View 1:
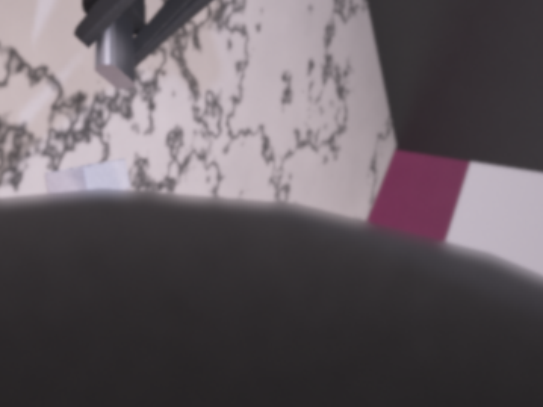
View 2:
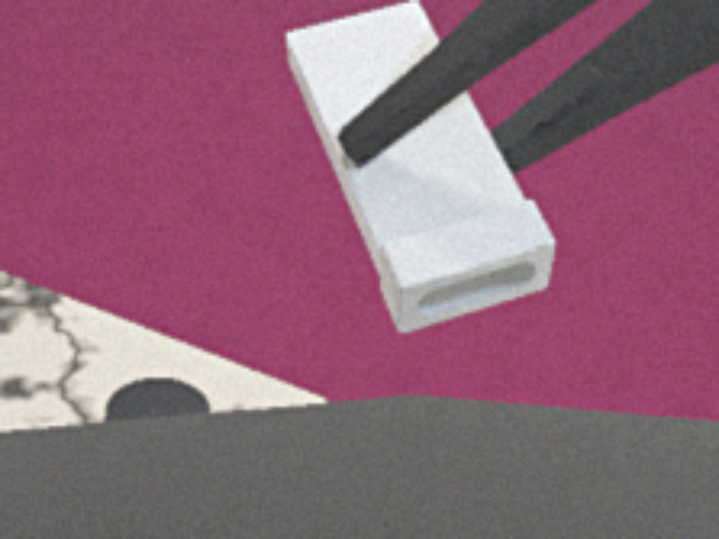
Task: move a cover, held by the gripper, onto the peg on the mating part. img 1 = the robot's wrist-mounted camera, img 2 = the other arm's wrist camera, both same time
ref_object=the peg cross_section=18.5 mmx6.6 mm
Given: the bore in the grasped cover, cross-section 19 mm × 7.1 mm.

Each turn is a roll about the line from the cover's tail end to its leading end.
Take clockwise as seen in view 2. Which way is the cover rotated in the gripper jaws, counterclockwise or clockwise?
clockwise
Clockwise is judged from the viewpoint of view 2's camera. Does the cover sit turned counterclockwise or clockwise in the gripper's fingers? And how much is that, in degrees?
27° clockwise
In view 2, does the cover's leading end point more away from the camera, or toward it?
toward
